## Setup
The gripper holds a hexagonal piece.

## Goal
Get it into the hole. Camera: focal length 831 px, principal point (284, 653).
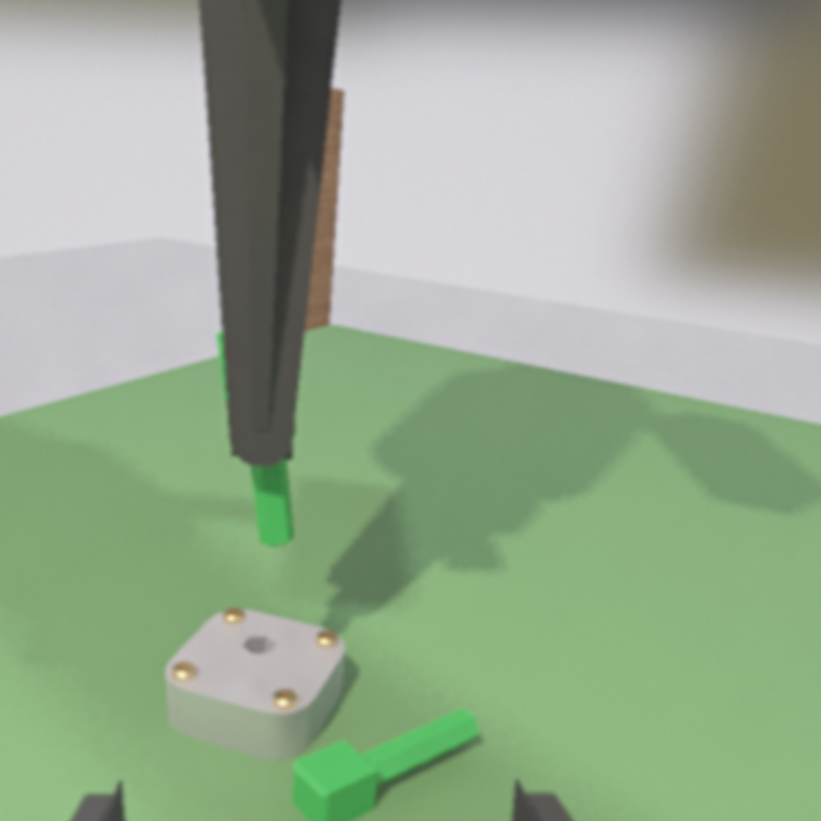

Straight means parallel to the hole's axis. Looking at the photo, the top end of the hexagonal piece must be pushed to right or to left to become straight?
right
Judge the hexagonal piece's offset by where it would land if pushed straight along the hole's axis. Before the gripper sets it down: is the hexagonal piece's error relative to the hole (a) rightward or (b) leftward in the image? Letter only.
a
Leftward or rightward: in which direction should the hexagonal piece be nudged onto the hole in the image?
Leftward
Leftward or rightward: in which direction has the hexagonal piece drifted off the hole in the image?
Rightward
